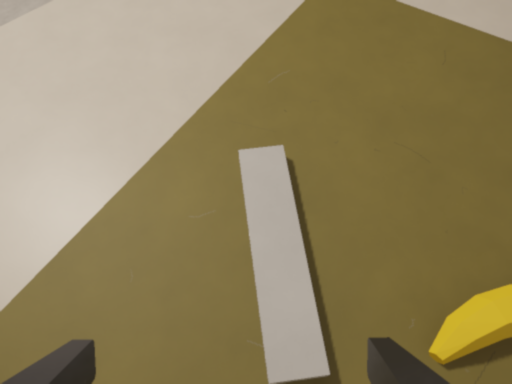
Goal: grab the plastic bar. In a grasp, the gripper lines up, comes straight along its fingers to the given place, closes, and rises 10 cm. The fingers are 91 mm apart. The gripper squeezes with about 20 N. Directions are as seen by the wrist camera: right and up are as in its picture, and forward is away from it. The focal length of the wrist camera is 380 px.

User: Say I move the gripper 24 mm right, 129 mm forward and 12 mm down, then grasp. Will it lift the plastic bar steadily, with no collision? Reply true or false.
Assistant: true

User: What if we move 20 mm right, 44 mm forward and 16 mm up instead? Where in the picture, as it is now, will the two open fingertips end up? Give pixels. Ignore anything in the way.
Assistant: [180, 279] and [382, 277]

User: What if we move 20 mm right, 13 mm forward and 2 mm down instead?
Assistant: [163, 349] and [411, 347]

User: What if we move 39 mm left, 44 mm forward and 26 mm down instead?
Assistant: [48, 372] and [250, 371]
